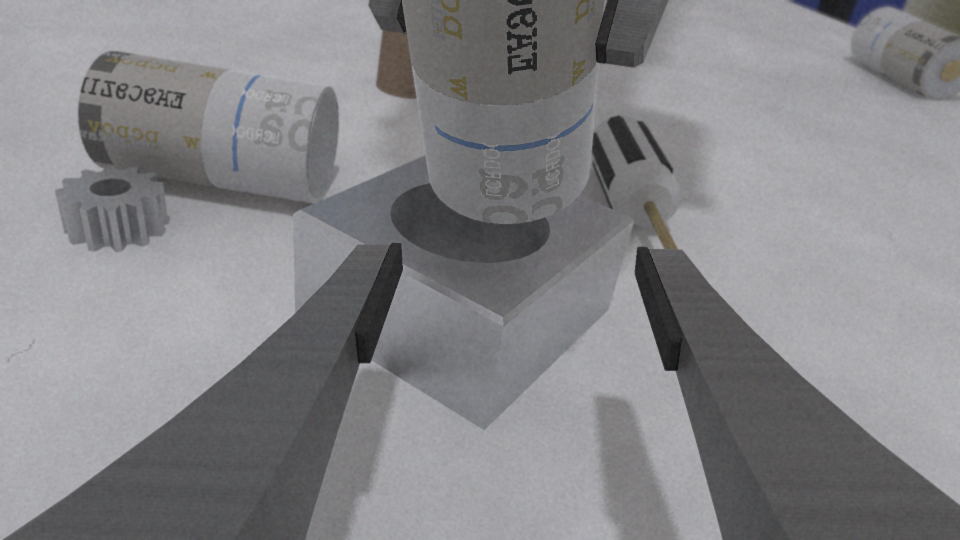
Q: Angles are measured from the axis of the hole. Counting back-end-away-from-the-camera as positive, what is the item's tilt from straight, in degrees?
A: -18 degrees

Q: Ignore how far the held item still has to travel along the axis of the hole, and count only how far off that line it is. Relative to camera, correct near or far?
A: Far

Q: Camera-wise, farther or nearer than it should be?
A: Nearer

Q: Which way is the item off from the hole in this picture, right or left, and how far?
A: Right, 6.2 mm

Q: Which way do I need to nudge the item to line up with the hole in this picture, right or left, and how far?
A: Left, 6.2 mm

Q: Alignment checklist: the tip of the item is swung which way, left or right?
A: right

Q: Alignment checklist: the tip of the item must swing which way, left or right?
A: left
